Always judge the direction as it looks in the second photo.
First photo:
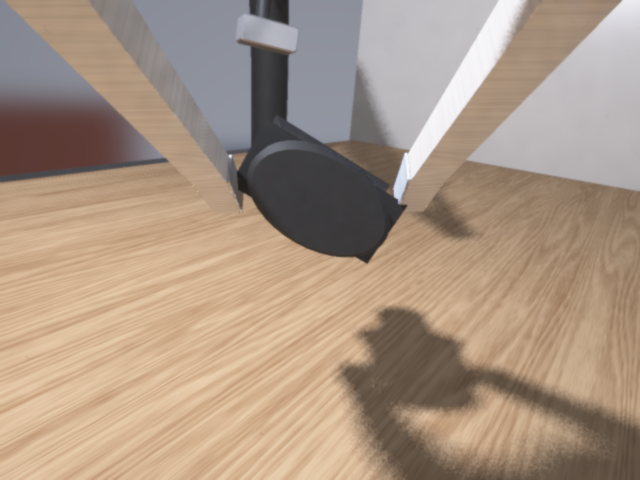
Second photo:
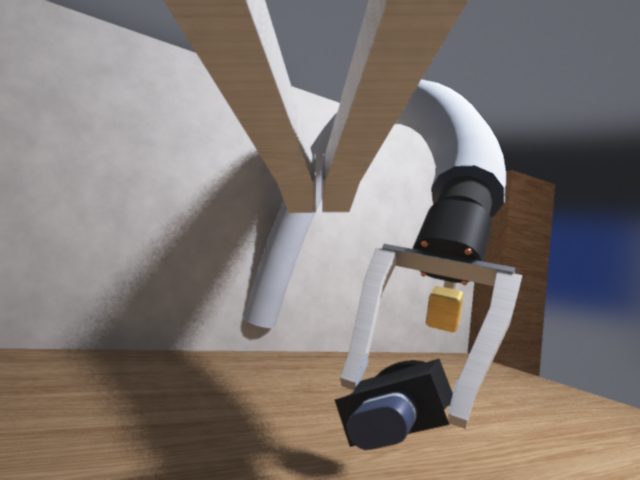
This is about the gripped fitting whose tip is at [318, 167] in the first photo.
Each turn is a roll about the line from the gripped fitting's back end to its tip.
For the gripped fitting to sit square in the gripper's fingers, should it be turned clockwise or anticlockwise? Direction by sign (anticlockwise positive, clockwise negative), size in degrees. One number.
-32
